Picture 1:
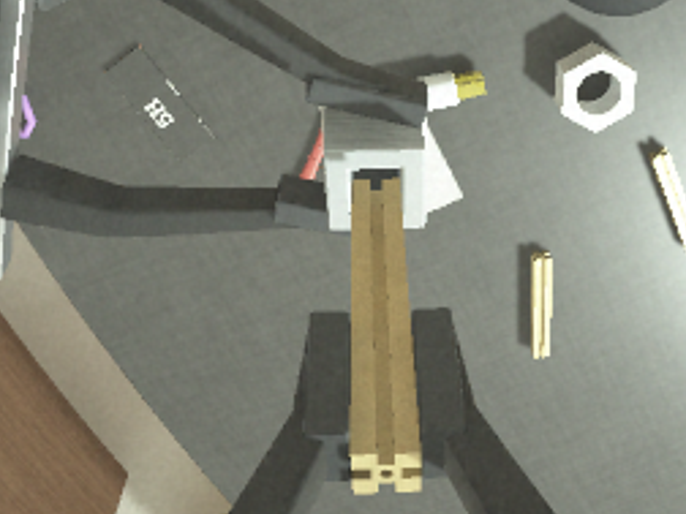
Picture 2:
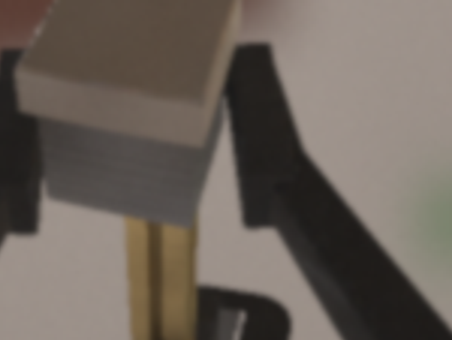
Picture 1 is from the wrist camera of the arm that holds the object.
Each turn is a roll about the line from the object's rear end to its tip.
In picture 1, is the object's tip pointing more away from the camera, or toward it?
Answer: away
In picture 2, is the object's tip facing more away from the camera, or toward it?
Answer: toward
